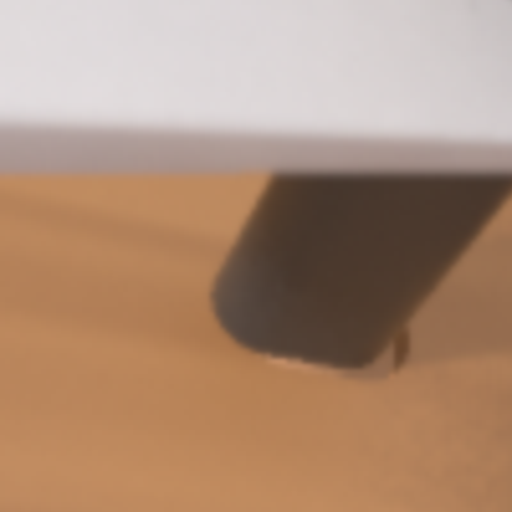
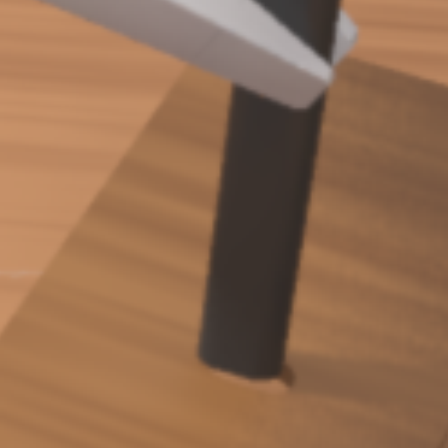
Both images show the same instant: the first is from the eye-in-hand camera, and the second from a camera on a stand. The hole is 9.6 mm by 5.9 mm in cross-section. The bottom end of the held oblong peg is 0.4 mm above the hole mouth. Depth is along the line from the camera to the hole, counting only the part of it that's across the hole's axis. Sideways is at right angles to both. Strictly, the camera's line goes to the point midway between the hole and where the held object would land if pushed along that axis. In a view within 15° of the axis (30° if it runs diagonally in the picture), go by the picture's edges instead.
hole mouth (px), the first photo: [321, 321]
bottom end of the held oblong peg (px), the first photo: [300, 315]
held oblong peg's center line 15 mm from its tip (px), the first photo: [365, 219]
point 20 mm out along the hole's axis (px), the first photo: [439, 198]
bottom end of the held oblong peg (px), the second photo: [239, 362]
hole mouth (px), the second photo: [249, 368]
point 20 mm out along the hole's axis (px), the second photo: [283, 223]
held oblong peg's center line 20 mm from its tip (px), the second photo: [261, 212]
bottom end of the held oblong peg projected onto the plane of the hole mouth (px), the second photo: [238, 364]
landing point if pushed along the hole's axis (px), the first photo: [298, 317]
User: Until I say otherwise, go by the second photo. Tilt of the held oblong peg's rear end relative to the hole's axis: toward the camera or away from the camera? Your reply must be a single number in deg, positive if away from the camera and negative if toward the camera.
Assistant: 1
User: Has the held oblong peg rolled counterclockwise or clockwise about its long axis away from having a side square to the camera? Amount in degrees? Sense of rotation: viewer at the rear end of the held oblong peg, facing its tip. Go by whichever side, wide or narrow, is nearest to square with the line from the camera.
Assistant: clockwise, 14°
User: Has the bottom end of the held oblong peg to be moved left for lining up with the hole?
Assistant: no
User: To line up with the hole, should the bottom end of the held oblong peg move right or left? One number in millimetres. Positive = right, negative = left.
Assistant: 1.2
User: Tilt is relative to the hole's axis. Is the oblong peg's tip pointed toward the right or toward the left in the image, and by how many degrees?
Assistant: Toward the right, 3°
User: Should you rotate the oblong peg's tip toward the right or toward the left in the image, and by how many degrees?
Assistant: Toward the left, 3°
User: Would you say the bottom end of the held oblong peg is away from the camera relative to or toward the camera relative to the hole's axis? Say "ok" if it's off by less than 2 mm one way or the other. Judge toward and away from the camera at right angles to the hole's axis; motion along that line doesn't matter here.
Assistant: ok
